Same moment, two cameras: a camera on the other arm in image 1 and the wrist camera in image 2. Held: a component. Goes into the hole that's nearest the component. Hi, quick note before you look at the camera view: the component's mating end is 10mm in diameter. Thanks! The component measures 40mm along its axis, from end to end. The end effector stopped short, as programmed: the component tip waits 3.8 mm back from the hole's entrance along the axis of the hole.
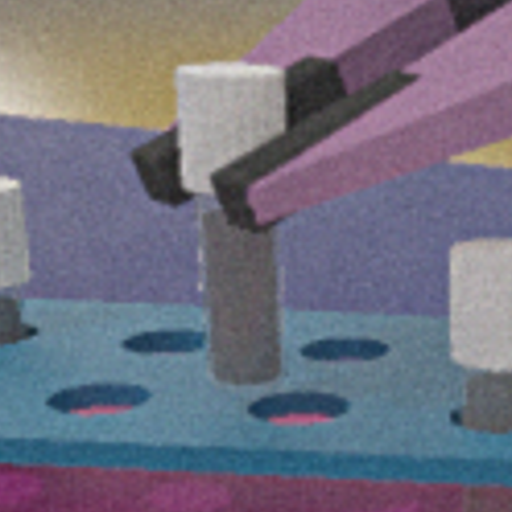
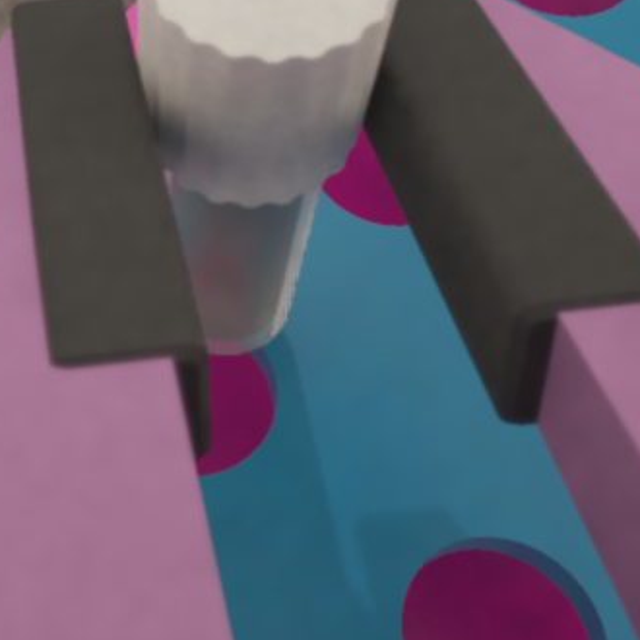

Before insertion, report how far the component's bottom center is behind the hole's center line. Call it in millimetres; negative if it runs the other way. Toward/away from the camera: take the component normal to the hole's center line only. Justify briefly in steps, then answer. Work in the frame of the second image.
The second image: bottom at (221, 297), hole at (188, 389)
The first image: bottom at (247, 381), hole at (299, 407)
Let g be the gap along the axis, d the offset away from the second image's camera, and s the offset to the right in the second image
s ≈ 1.7 mm
In the second image it looks 7.0 mm out along the axis: 0.35 g + 0.94 d - 0.02 s = 7.0
In the first image it looks 3.6 mm out along the axis: 0.95 g - 0.09 d + 0.31 s = 3.6
Solving: g = 3.8 mm, d = 6.1 mm
Answer: +6.1

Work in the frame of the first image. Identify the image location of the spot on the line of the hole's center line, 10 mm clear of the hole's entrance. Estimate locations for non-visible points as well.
(295, 334)

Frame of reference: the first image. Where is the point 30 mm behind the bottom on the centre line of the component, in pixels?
(234, 150)

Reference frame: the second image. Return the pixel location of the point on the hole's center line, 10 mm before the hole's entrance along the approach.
(193, 337)

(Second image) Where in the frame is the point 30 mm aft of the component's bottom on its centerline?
(253, 69)

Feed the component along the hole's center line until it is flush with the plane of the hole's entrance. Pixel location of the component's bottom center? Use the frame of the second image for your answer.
(219, 317)

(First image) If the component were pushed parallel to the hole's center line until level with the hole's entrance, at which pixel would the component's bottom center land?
(249, 409)

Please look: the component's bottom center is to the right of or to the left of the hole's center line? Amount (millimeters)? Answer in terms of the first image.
Left, 6.3 mm

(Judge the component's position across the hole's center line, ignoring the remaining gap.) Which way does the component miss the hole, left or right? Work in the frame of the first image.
left
